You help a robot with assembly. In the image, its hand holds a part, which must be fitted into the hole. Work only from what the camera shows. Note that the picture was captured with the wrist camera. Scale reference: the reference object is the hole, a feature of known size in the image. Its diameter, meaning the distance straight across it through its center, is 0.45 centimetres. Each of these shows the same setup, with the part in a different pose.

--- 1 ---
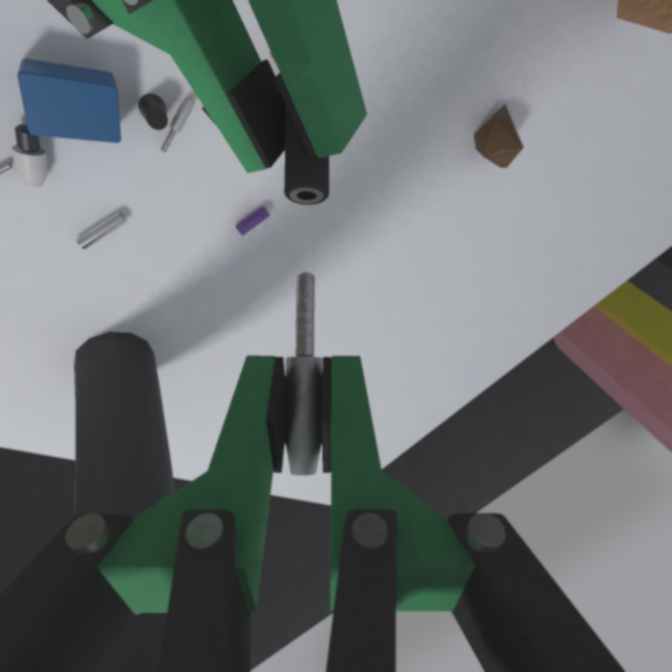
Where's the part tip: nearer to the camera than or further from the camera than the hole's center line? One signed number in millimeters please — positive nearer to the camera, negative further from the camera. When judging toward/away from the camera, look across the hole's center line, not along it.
0.0
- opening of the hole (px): [306, 195]
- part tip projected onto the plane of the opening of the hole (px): [306, 195]
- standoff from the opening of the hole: 17.7 mm

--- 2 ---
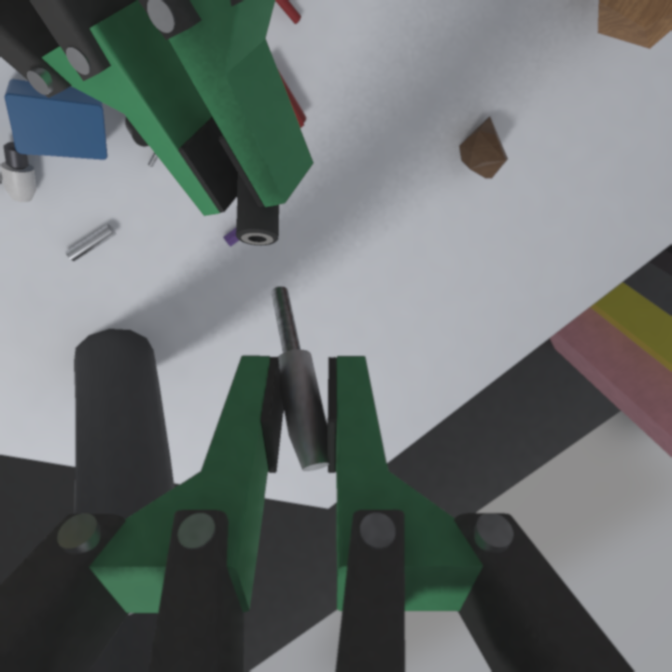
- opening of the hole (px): [257, 238]
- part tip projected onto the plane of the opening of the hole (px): [280, 239]
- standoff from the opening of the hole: 12.1 mm

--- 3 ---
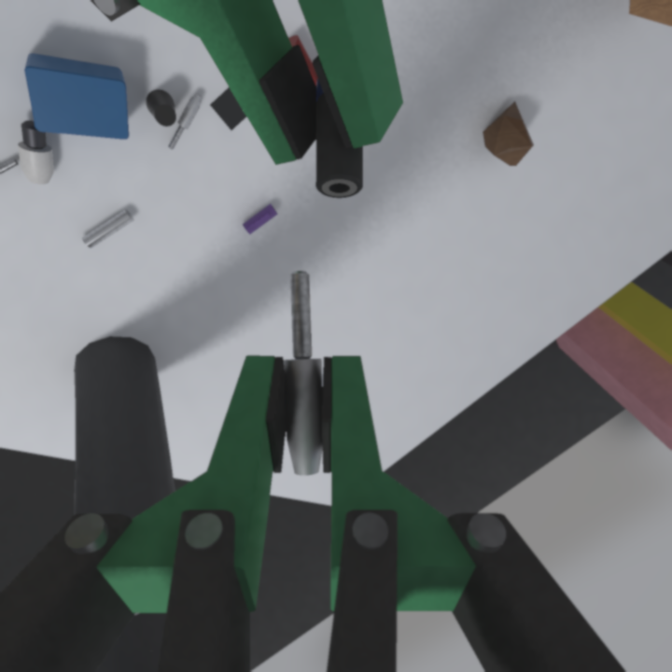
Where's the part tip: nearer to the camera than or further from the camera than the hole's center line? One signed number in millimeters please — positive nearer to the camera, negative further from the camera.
-1.9
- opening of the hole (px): [339, 188]
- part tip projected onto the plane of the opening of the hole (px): [300, 191]
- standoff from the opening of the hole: 17.6 mm
